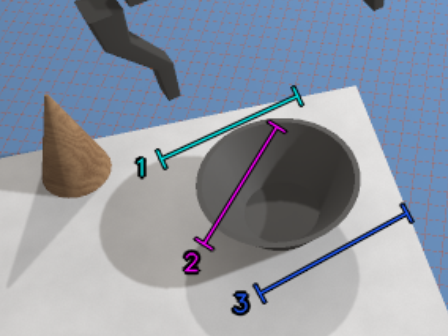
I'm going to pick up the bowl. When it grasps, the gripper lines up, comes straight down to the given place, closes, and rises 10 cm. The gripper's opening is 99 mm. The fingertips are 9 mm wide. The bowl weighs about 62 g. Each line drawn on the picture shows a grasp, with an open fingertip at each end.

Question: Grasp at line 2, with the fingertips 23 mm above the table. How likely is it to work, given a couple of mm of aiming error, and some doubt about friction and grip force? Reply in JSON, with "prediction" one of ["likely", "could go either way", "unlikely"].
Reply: {"prediction": "likely"}
